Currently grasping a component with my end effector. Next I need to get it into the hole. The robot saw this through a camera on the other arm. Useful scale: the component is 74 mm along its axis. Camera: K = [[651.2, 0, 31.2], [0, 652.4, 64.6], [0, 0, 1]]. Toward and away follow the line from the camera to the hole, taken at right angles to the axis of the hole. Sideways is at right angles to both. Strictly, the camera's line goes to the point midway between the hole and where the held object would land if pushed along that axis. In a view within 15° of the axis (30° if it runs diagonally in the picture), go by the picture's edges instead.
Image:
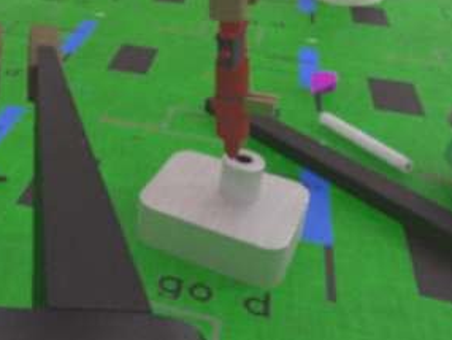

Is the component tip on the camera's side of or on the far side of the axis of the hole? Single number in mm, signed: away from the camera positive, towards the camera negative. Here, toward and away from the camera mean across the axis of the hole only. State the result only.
-4.2
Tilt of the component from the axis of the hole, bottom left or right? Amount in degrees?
Right, 7°
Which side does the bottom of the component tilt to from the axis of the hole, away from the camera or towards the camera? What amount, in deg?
Away, 3°
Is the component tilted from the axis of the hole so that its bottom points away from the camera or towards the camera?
Away
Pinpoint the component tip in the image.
(231, 157)
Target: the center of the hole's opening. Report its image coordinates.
(243, 159)
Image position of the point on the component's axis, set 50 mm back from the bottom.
(232, 42)
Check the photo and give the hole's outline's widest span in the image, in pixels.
18 px
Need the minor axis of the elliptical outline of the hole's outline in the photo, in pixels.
8 px
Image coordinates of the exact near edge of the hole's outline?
(243, 163)
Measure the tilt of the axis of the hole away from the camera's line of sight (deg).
60°
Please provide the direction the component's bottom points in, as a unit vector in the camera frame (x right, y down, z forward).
[0.12, 0.91, 0.40]
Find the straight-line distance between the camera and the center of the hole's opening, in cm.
28.1 cm
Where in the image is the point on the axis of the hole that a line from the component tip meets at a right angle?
(244, 154)
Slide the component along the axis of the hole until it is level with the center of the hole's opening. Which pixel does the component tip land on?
(231, 162)
